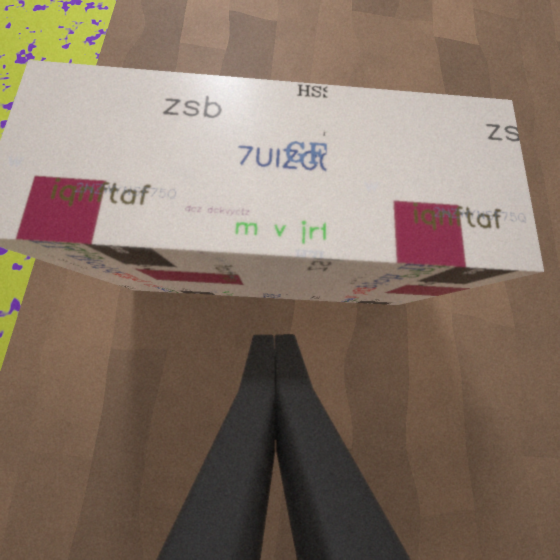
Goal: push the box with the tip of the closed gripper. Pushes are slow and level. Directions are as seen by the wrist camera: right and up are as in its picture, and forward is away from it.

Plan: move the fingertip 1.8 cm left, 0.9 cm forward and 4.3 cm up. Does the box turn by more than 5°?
Yes

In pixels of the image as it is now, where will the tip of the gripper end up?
(231, 251)

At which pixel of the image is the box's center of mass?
(271, 221)

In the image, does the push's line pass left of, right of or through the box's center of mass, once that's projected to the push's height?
Left of it
